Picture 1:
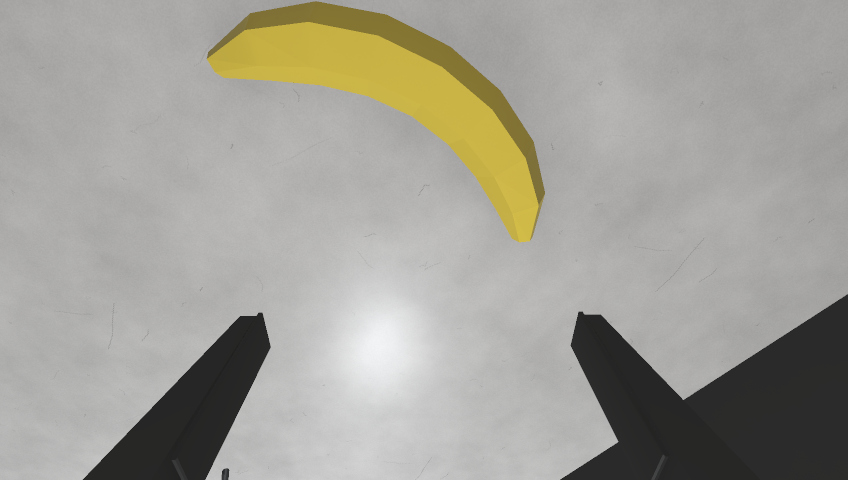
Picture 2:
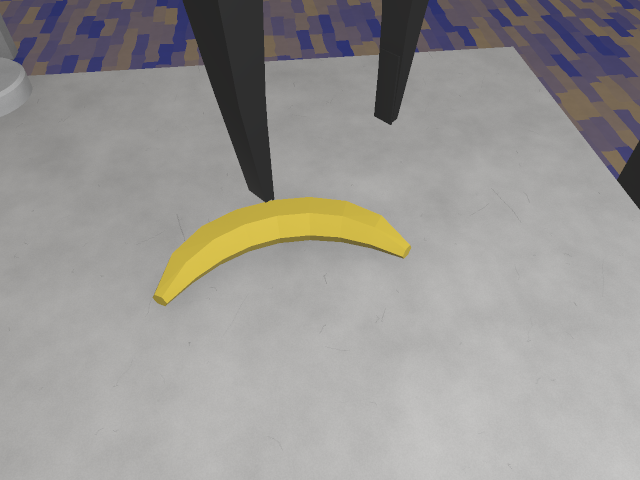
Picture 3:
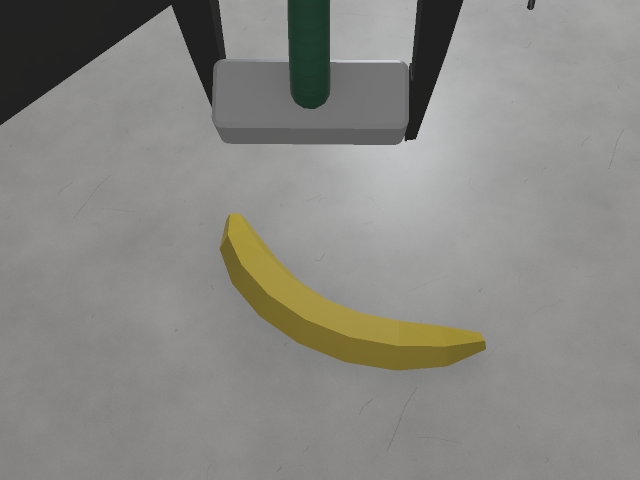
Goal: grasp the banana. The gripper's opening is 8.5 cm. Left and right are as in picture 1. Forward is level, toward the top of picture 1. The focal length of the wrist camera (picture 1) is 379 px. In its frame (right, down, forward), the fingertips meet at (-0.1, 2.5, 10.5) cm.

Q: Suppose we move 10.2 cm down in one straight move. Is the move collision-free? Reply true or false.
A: false

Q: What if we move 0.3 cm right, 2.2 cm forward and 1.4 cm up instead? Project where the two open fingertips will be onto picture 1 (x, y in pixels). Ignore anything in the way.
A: (237, 293) and (625, 292)

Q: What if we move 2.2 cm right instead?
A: (346, 329) and (652, 328)

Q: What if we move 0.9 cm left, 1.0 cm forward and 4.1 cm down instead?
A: (276, 232) and (512, 232)

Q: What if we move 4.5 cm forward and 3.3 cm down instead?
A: (278, 139) and (561, 138)

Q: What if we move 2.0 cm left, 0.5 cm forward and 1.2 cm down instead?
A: (211, 289) and (497, 288)

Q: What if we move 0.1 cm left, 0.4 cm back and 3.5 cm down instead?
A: (301, 274) and (535, 273)
